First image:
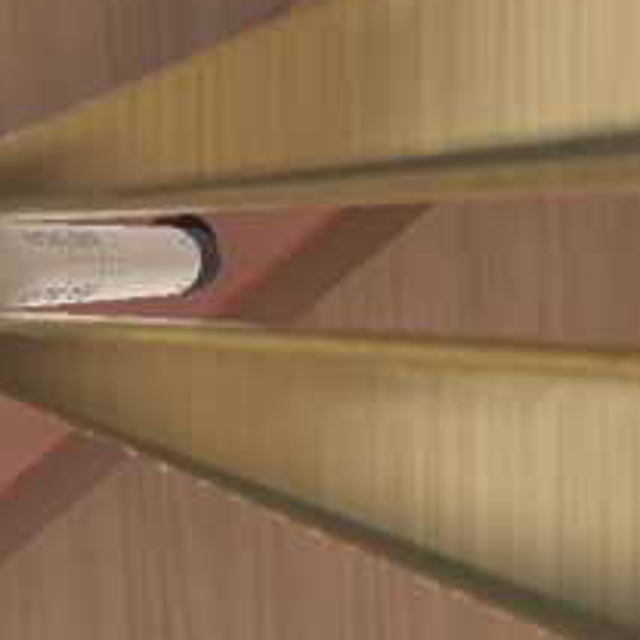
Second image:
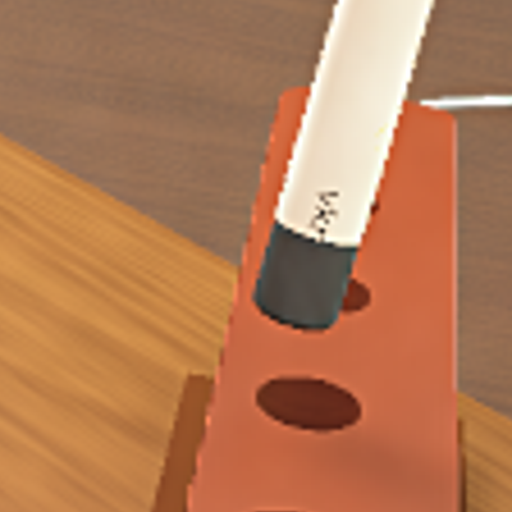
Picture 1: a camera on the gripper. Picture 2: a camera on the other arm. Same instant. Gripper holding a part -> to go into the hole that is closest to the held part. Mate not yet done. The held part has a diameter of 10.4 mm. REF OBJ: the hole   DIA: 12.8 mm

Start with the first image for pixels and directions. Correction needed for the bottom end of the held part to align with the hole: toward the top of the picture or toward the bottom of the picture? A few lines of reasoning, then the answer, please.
Leading end at (190, 260), hole at (178, 249)
Gap along the axis ≈ 11.3 mm
Pushed straight in, it lands at (196, 260)
Its miss has a component of 11.2 px toward the bottom of the picture
Scale that way ≈ 5.92 px/mm
Offset = 11.2 / 5.92 = 1.9 mm
So: up

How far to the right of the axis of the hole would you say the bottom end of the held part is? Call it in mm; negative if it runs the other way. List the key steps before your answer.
Leading end at (190, 260), hole at (178, 249)
Gap along the axis ≈ 11.3 mm
Pushed straight in, it lands at (196, 260)
Its miss has a component of 17.9 px to the right
Scale that way ≈ 6.11 px/mm
Offset = 17.9 / 6.11 = 2.9 mm
So: 2.9

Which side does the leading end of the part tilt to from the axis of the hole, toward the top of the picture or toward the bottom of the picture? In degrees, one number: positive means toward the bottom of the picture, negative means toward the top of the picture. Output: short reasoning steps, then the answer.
Leading end at (190, 260)
50 mm back along its center line: (72, 263)
If it were straight, that would be at (156, 260)
The difference has a component of 3.3 px toward the bottom of the picture
At about 7.57 px/mm, that's 3.3 / 7.57 = 0.4 mm
Its tail end leans asin(0.4 / 50) = 0° that way
So: 0

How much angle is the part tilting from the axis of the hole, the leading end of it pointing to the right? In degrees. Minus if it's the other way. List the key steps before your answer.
Leading end at (190, 260)
50 mm back along its center line: (72, 263)
If it were straight, that would be at (156, 260)
The difference has a component of 85.1 px to the left
At about 7.68 px/mm, that's 85.1 / 7.68 = 11.1 mm
Its tail end leans asin(11.1 / 50) = 13° that way, so its leading end points to the right
So: 13
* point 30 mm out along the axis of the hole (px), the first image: (159, 247)
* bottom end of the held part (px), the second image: (291, 316)
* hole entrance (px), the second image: (308, 403)
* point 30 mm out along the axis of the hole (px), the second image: (341, 171)
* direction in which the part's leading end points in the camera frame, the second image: [-0.26, 0.96, 0.13]
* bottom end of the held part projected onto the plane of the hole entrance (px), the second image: (280, 402)
